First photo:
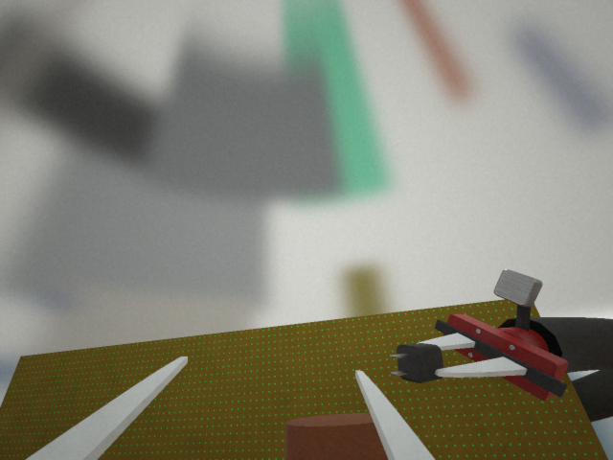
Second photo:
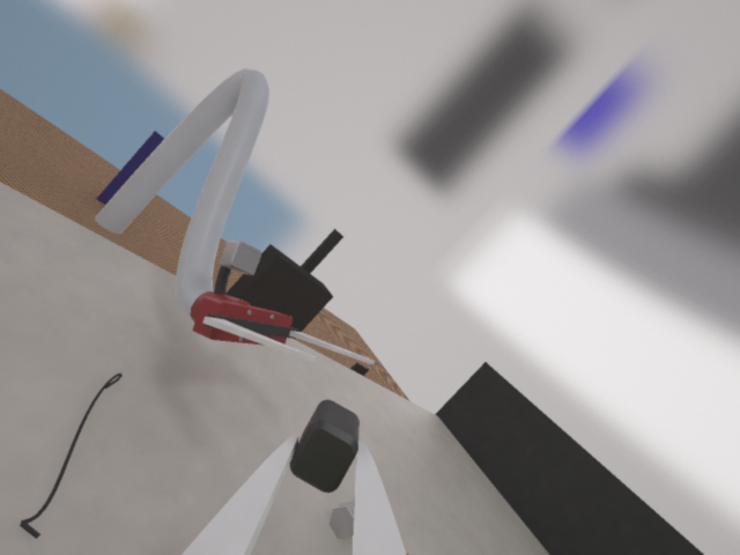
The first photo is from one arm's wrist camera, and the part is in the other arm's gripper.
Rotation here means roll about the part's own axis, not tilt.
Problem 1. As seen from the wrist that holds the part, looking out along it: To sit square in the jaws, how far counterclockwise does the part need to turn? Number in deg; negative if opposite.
25
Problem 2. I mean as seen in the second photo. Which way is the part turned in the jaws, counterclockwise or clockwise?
clockwise
